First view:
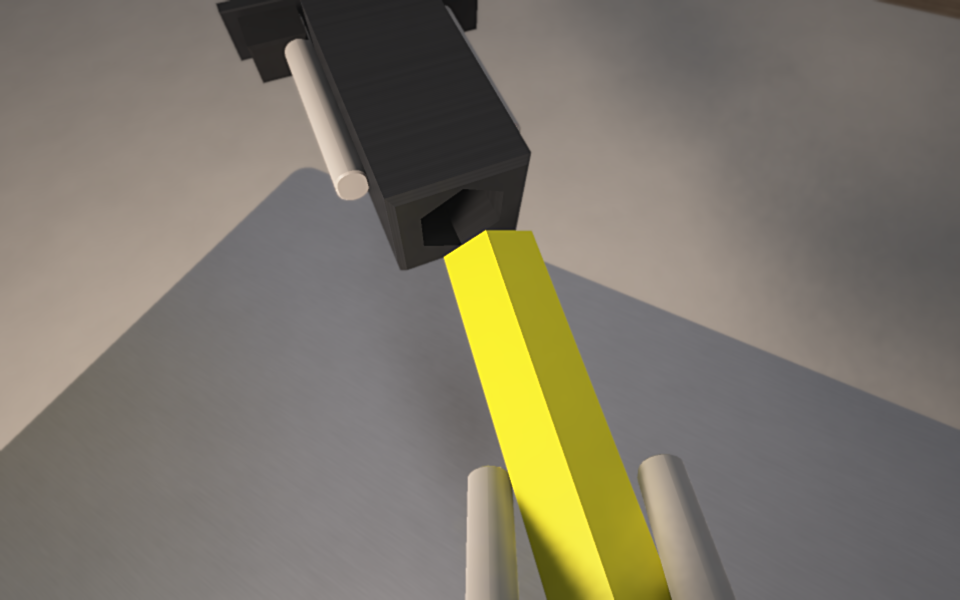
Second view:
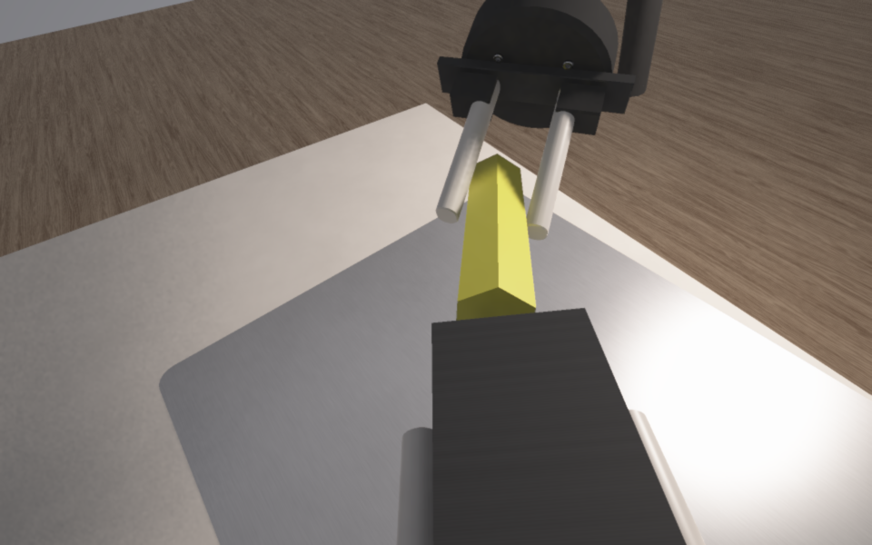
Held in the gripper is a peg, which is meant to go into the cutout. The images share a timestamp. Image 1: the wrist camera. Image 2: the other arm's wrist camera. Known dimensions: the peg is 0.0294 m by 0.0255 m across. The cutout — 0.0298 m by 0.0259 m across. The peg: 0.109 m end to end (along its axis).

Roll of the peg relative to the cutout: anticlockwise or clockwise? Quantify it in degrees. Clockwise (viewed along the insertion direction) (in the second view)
anticlockwise, 8°

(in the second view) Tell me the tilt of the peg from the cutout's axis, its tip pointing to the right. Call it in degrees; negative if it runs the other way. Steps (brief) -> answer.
Tip at [494, 321]
50 mm back along its center line: [494, 240]
If it were straight, that would be at [480, 240]
The difference has a component of 14.0 px to the right
At about 2.38 px/mm, that's 14.0 / 2.38 = 5.9 mm
Its back end leans asin(5.9 / 50) = 7° that way, so its tip points to the left
Answer: -7

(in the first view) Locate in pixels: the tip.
[489, 255]

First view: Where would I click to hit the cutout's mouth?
[462, 219]

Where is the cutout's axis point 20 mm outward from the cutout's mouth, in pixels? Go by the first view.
[489, 274]

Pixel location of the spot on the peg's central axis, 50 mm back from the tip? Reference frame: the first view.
[547, 424]

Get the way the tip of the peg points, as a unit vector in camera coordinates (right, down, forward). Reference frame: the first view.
[-0.28, -0.88, 0.38]

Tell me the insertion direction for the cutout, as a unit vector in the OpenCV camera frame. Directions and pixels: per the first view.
[-0.39, -0.84, 0.37]

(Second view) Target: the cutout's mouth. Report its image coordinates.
[507, 355]

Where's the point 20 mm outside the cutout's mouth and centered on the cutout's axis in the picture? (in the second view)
[499, 312]

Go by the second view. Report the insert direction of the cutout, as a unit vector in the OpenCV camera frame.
[0.01, 0.59, -0.80]

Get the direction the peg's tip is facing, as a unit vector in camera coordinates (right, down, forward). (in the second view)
[-0.10, 0.60, -0.80]

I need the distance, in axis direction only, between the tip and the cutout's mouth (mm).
15.0 mm

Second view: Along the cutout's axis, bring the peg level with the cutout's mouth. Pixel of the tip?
[500, 354]

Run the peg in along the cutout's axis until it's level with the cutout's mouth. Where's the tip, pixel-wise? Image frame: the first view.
[469, 215]
